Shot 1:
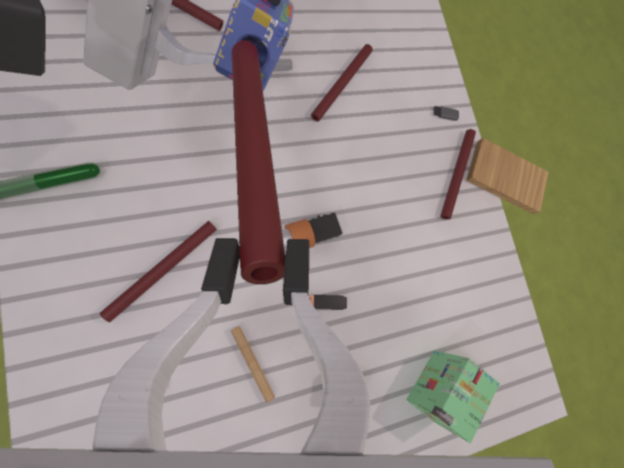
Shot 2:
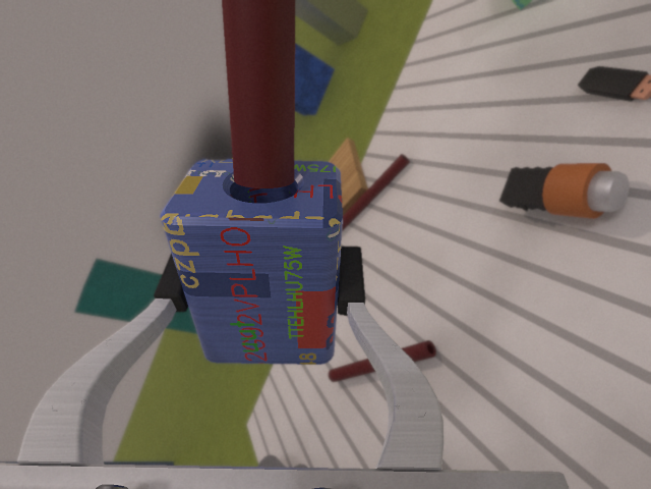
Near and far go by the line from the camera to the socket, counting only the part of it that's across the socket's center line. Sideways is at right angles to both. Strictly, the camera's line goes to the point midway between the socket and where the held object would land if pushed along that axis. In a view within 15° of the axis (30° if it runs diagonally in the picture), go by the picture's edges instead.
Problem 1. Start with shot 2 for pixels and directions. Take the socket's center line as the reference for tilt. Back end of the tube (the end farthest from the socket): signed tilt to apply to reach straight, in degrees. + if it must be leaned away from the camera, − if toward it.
-12°
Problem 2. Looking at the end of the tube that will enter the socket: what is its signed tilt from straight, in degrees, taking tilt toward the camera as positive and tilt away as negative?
12°
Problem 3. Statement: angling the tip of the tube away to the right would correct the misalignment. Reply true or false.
true
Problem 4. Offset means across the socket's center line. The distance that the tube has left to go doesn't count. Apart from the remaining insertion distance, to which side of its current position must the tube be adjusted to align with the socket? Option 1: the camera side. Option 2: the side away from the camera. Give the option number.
2
